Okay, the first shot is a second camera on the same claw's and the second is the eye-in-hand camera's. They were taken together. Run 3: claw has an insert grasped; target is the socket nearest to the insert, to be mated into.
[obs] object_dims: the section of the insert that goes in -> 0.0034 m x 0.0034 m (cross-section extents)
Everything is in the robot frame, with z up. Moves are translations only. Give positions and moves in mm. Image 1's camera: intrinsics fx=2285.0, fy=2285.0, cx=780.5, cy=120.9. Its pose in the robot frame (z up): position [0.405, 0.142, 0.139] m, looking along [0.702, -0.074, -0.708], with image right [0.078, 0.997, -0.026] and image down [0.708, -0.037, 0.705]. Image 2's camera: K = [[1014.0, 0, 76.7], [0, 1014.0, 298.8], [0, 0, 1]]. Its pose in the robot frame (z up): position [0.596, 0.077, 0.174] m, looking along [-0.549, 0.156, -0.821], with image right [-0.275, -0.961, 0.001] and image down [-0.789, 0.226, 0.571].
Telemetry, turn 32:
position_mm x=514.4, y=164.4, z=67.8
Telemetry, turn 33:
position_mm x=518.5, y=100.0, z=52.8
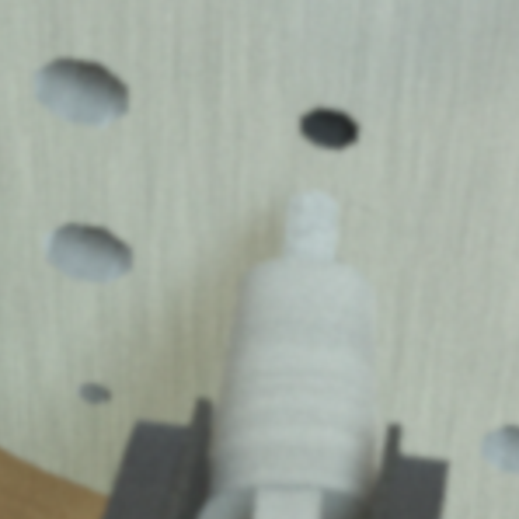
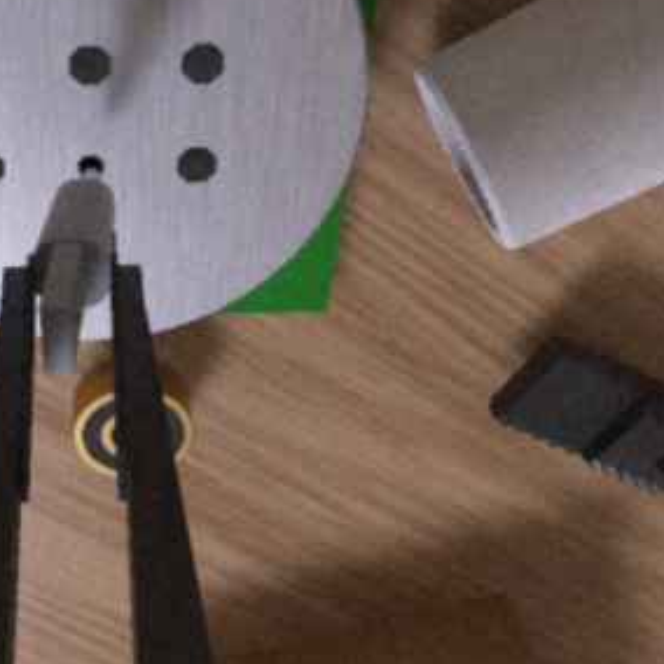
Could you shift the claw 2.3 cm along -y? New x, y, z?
x=518.5, y=77.0, z=52.8
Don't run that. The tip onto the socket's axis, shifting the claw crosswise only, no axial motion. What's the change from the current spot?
x=-1.2, y=0.4, z=0.0
